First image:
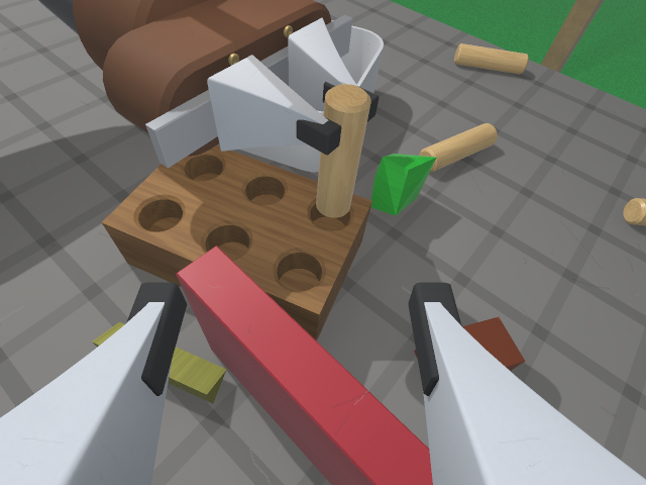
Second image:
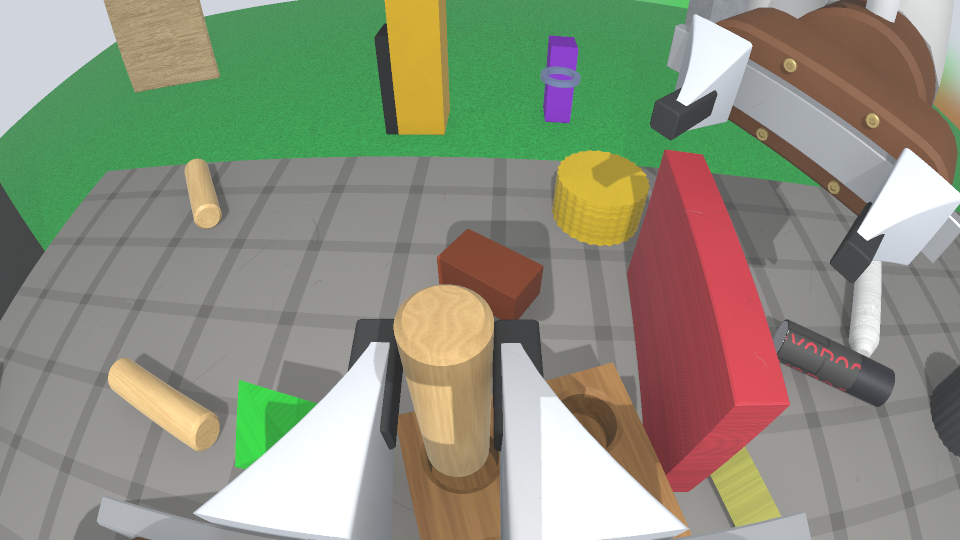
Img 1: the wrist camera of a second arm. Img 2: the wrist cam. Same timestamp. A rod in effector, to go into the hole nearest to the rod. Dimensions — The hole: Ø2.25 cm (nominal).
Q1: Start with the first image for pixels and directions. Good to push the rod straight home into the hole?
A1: Yes. It's lined up and straight, so push it straight in.
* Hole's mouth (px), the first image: x=330, y=212
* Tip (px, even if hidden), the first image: x=332, y=206
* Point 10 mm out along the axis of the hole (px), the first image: x=332, y=200
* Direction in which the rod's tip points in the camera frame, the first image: [-0.07, 0.58, 0.81]
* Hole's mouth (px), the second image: x=462, y=454
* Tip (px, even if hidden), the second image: x=458, y=449
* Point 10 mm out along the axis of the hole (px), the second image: x=461, y=442
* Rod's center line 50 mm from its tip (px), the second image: x=448, y=367
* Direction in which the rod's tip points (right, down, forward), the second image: [0.00, 0.67, 0.74]
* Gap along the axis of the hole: 3.7 mm
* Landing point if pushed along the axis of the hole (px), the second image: x=458, y=453
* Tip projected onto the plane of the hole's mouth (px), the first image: x=332, y=211
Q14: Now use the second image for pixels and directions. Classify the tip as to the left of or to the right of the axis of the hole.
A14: Left
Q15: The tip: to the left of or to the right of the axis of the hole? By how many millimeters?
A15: Left, 1.3 mm
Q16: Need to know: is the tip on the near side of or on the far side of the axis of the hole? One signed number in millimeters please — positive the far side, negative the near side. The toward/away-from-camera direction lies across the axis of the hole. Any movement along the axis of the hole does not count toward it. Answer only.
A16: 0.2
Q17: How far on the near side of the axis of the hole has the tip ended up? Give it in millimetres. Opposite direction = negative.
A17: -0.2
